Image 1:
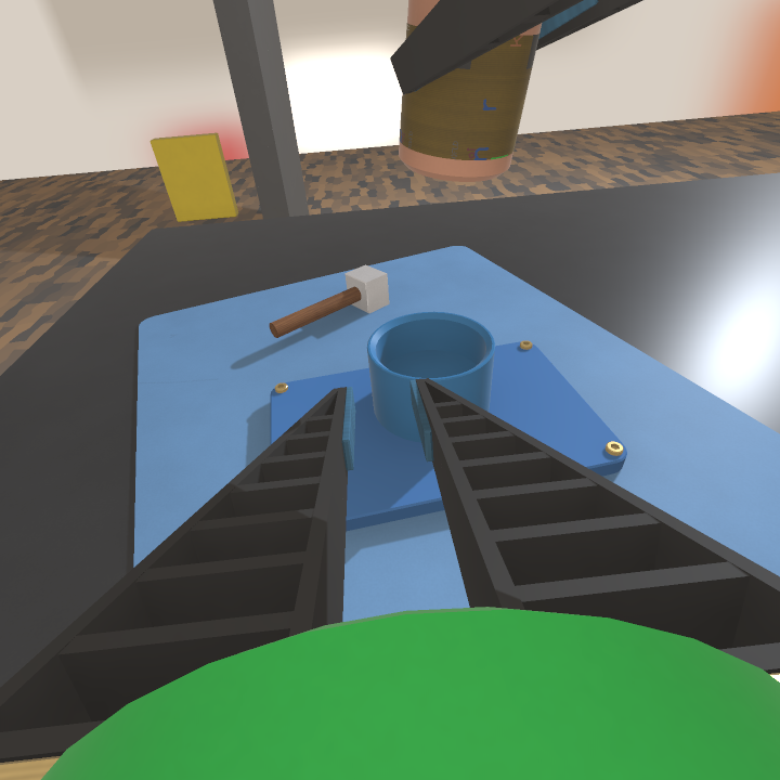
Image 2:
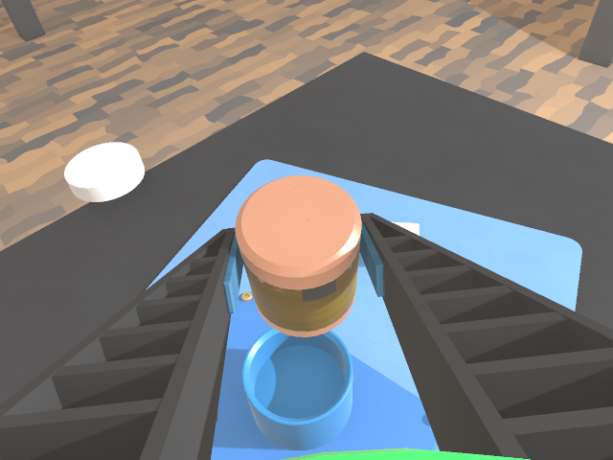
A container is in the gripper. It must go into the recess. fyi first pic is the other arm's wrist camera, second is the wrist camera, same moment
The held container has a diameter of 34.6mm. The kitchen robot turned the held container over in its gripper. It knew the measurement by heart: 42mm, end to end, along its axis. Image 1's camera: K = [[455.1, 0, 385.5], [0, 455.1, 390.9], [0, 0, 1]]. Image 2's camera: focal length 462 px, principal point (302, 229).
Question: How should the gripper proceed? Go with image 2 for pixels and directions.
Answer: Tilt the container's tail end 8.3° to the far side, pivoting on its leading end. Move the container 7.1 mm left and 4.8 mm to the far side. Then guide it straight in.
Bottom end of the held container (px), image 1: (453, 165)
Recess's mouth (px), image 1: (430, 342)
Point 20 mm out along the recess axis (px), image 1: (429, 295)
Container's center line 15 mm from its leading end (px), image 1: (461, 109)
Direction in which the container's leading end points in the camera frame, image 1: [-0.05, 0.73, 0.68]
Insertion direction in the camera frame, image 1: [0.07, 0.78, 0.62]
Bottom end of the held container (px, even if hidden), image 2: (304, 291)
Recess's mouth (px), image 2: (296, 368)
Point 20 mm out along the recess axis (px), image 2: (293, 345)
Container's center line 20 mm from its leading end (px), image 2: (301, 261)
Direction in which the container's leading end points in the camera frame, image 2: [0.05, 0.58, 0.81]
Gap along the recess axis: 62.3 mm
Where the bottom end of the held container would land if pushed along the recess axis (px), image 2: (314, 375)
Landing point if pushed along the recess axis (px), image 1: (449, 336)

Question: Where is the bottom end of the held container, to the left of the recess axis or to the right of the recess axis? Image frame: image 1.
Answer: Right

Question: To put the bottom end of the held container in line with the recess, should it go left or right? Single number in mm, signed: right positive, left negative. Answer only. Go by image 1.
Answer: -7.6
